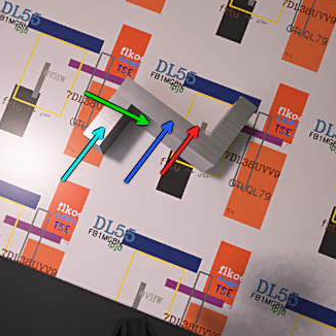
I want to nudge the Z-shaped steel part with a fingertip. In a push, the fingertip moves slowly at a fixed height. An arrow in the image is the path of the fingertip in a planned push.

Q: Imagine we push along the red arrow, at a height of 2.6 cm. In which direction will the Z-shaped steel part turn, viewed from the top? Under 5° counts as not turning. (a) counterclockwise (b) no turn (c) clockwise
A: a
